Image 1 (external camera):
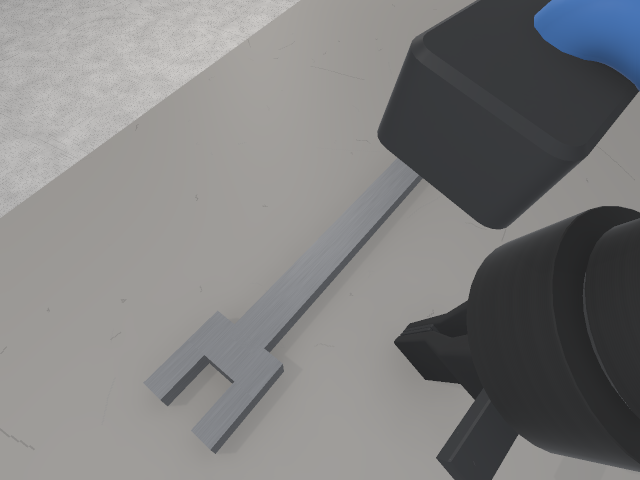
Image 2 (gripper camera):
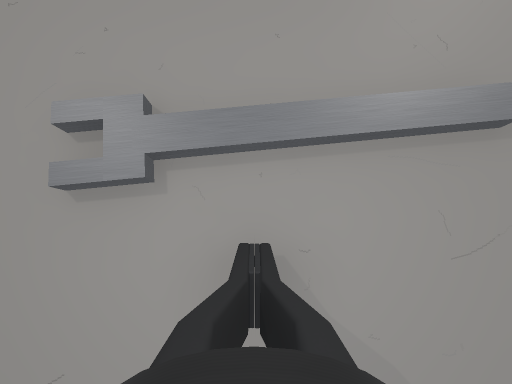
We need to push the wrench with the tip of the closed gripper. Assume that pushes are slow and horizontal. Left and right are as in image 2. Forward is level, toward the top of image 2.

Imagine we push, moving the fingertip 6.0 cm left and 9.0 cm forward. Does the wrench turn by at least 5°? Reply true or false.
true

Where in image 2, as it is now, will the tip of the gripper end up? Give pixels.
[138, 86]

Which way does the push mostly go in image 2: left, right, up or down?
up

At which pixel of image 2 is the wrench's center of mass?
[269, 127]

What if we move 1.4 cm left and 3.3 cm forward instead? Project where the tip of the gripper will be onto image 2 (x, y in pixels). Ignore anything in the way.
[225, 196]

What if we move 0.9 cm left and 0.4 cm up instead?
[233, 268]

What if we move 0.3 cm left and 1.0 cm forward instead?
[247, 244]
